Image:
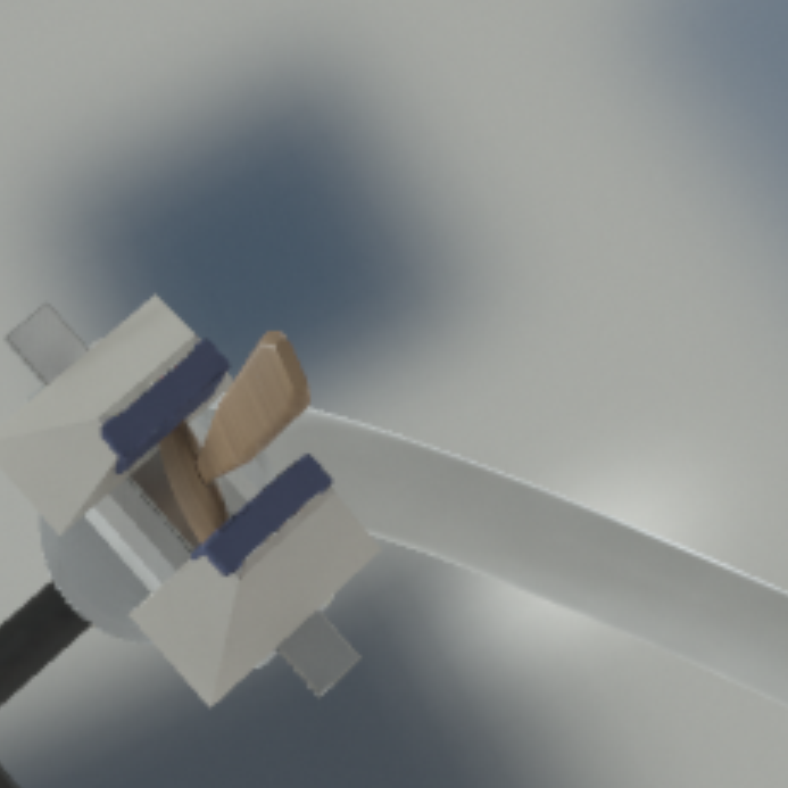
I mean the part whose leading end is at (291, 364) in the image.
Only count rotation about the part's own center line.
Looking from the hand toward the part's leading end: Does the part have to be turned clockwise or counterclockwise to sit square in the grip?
Clockwise
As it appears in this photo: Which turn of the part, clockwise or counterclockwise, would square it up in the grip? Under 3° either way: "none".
Counterclockwise
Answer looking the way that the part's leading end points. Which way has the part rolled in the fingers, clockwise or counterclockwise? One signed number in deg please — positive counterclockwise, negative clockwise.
18
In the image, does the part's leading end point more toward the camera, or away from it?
Toward
